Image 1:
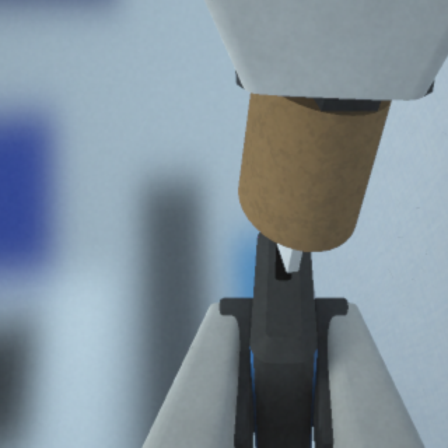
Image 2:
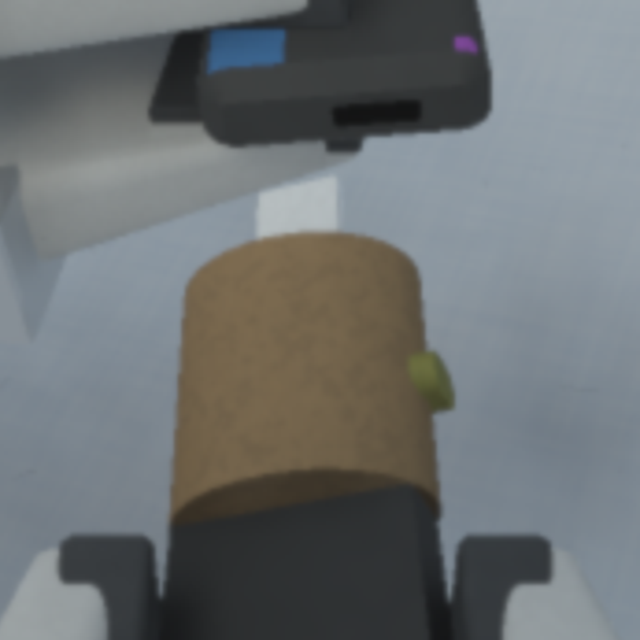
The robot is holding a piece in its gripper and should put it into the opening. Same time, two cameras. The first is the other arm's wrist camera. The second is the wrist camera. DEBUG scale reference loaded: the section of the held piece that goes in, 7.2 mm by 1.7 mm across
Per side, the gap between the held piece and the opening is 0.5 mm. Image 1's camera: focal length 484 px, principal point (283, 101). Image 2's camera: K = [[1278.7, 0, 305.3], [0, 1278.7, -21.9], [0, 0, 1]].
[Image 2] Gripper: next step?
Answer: Tilt the piece's back end 8 degrees towards the camera, pivoting on its tip. Twist it 15 degrees clockwise, as seen from its back end. Move the piece 7.1 mm right and 0.8 mm towards the camera. Then slide it straight in.

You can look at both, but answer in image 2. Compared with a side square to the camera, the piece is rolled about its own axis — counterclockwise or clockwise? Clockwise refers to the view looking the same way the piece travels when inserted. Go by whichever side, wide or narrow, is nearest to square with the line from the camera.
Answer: Counterclockwise
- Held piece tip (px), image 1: (285, 253)
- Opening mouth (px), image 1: (283, 260)
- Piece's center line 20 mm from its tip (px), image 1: (309, 138)
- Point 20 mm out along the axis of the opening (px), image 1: (283, 162)
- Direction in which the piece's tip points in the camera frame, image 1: [-0.15, 0.87, 0.47]
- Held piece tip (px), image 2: (300, 189)
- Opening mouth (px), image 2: (377, 113)
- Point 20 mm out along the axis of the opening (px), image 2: (388, 279)
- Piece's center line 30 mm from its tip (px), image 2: (304, 536)
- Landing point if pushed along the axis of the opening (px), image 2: (300, 122)
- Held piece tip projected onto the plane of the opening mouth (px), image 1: (285, 295)
